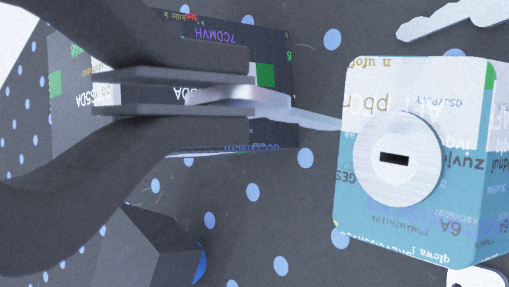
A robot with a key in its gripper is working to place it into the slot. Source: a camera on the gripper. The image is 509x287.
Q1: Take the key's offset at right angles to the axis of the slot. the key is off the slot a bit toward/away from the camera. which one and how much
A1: away, 7.2 mm

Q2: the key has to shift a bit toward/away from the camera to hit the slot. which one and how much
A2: toward, 7.2 mm

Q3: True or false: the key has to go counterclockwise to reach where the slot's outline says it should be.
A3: False.
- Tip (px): (336, 126)
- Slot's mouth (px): (393, 158)

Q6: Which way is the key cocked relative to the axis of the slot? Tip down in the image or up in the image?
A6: Down
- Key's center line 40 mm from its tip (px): (223, 99)
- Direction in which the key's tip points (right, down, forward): [0.76, 0.14, 0.64]
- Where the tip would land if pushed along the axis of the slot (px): (368, 126)

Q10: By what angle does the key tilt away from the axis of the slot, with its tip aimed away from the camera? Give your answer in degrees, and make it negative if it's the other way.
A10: +2
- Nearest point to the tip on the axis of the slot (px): (362, 160)
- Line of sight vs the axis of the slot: 30°
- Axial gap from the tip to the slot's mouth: 14.3 mm
